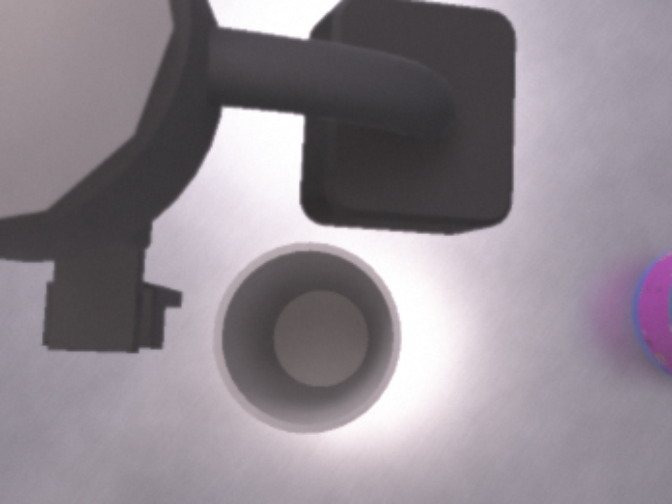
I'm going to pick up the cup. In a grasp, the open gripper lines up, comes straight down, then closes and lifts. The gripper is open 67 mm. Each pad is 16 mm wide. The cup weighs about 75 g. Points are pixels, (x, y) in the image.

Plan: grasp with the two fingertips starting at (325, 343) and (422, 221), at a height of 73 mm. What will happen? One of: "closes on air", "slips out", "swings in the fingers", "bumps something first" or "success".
success
